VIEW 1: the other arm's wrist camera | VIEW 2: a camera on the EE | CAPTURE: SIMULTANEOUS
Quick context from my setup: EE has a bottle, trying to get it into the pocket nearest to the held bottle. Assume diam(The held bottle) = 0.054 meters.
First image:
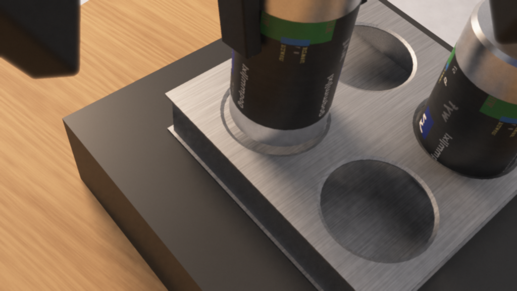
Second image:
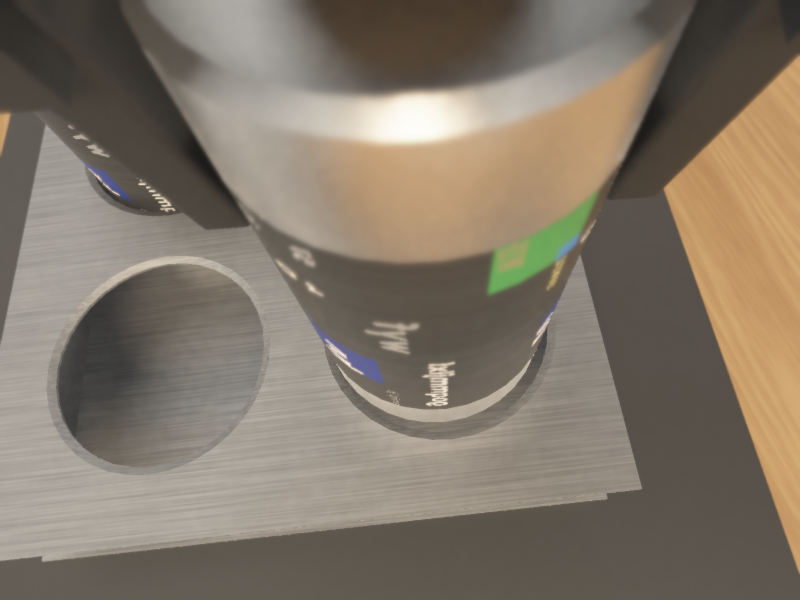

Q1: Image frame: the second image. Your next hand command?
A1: Shift the bottle 1 mm right. Then push it straight in.
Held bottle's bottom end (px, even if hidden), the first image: [278, 109]
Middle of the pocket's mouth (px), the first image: [276, 111]
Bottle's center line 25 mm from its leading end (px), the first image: [283, 77]
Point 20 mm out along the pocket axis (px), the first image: [280, 86]
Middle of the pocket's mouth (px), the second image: [437, 321]
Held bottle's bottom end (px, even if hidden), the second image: [432, 319]
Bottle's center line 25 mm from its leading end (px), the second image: [429, 278]
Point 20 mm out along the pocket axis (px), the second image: [435, 290]
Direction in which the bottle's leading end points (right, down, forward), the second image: [0.08, 0.40, 0.91]
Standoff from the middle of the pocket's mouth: 1 mm
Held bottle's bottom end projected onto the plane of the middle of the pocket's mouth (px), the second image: [432, 321]
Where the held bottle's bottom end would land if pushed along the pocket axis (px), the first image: [278, 110]
